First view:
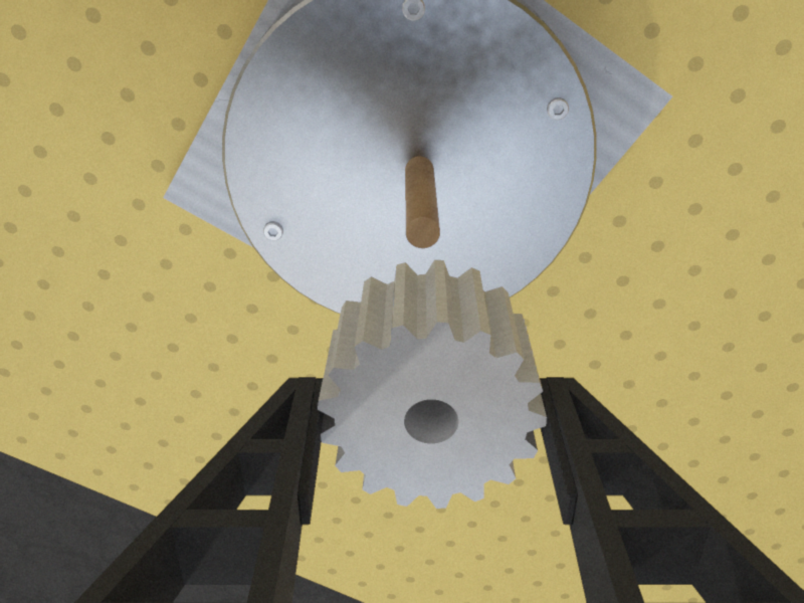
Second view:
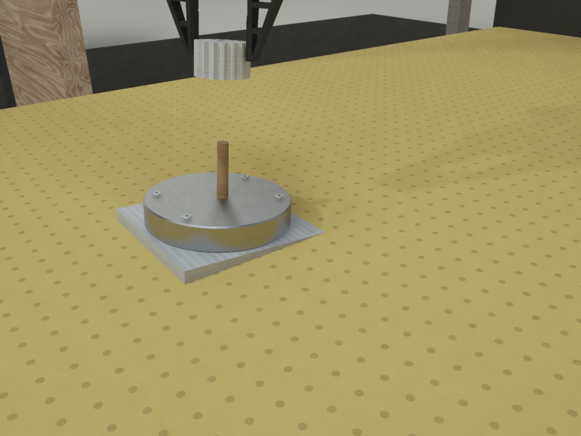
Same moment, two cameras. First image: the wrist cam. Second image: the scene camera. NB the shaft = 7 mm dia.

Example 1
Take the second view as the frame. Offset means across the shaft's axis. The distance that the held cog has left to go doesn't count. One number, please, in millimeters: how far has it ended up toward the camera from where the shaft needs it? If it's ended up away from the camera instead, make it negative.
+1.7 mm

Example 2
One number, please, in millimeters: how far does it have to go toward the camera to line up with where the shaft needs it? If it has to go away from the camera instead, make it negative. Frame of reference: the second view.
-1.7 mm

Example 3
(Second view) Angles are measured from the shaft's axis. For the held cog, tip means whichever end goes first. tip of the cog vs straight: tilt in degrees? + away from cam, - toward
-4°

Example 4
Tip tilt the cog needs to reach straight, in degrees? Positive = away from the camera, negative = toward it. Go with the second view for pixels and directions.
+4°

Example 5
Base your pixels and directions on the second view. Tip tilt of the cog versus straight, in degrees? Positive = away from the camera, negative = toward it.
-4°

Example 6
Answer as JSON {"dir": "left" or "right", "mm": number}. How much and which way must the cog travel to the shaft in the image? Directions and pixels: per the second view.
{"dir": "right", "mm": 0.6}
